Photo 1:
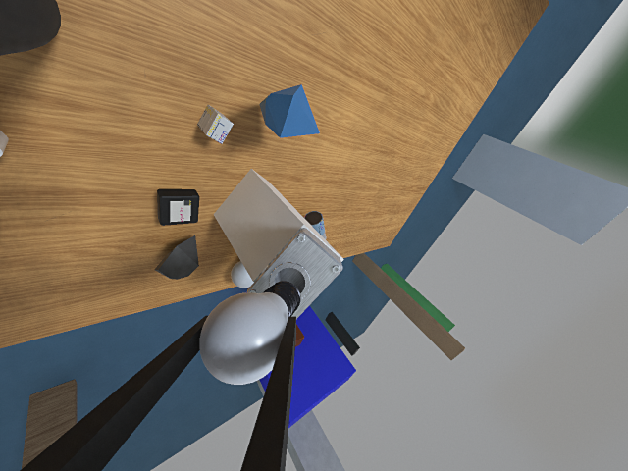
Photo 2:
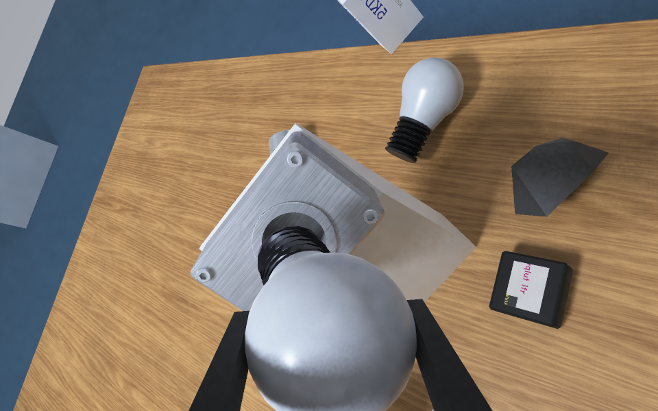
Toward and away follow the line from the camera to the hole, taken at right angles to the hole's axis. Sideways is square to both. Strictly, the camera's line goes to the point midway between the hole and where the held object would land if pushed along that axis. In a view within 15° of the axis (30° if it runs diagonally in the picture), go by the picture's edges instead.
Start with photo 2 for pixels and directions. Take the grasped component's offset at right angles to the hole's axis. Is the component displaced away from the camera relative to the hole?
No
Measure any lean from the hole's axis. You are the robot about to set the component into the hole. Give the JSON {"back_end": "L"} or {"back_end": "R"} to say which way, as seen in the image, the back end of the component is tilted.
{"back_end": "R"}
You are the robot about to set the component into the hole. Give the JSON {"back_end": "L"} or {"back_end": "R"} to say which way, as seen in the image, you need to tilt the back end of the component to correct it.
{"back_end": "L"}
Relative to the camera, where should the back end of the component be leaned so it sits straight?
Away from the camera
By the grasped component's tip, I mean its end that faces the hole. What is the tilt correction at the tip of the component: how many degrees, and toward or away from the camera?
3° toward the camera
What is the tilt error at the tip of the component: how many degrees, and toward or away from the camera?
3° away from the camera
